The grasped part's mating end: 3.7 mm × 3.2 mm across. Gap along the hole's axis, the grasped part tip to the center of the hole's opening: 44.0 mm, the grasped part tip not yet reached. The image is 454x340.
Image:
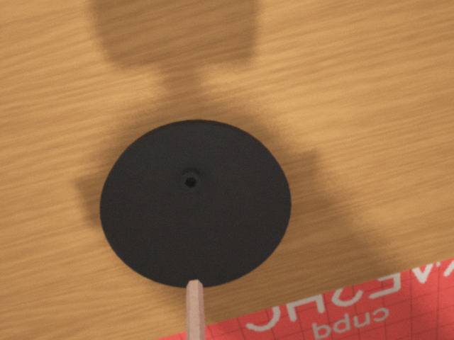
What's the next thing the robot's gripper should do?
Shift the grasped part 4.7 mm nearer to the camera. Then slide it straight in.
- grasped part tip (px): [194, 284]
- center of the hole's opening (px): [190, 182]
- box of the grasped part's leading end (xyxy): [186, 279, 202, 290]
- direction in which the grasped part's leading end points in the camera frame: [-0.11, -0.40, 0.91]
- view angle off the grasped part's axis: 44°
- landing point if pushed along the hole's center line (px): [192, 194]
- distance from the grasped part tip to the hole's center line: 4.8 mm
